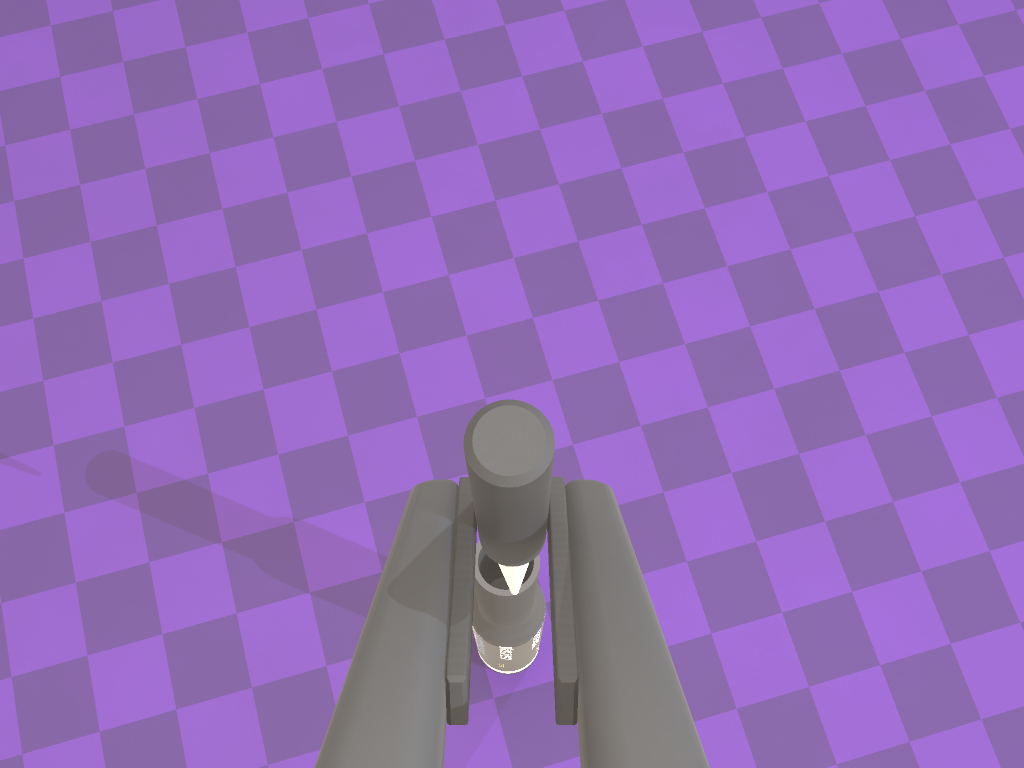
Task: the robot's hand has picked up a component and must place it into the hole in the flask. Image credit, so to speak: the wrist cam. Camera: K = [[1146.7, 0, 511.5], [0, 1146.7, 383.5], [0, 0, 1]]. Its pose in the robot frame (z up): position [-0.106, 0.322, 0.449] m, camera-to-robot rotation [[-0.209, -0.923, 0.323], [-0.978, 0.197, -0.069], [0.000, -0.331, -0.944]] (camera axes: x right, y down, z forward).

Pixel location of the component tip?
(514, 591)
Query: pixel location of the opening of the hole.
(505, 561)
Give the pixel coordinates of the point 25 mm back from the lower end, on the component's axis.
(513, 568)
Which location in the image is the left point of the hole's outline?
(477, 561)
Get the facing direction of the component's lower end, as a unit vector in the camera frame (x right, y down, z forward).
[0.01, 0.33, 0.95]
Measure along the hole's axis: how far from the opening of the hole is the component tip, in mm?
Hard to tell from nearly end-on: probably 17 to 43 mm. A look from the side would help.
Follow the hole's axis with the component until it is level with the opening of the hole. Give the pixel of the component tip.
(514, 609)
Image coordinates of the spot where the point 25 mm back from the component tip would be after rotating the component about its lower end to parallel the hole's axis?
(515, 568)
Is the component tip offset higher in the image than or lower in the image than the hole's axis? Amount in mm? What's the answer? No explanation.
10.4 mm lower
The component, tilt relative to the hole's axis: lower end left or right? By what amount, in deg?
0°
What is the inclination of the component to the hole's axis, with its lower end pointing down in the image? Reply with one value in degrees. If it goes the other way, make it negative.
0
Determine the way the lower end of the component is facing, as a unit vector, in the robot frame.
[0.00, -0.01, -1.00]
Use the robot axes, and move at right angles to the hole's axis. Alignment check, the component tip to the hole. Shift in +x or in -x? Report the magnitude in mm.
10.6 mm +x
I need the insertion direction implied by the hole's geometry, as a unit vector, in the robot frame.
[0.00, 0.00, -1.00]
